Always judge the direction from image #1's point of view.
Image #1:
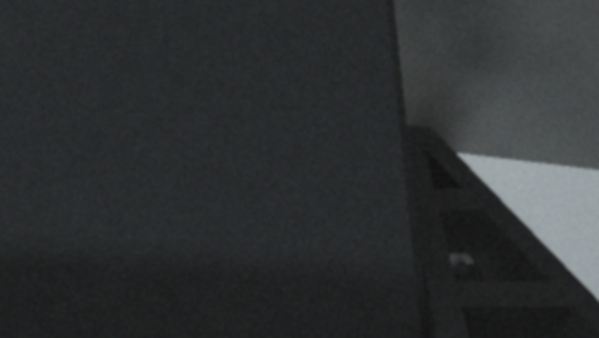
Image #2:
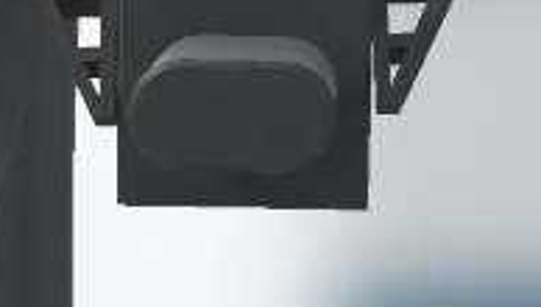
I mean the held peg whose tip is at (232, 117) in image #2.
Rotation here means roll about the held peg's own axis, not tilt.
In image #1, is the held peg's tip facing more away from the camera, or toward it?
Away
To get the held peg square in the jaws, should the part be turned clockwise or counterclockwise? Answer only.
Clockwise
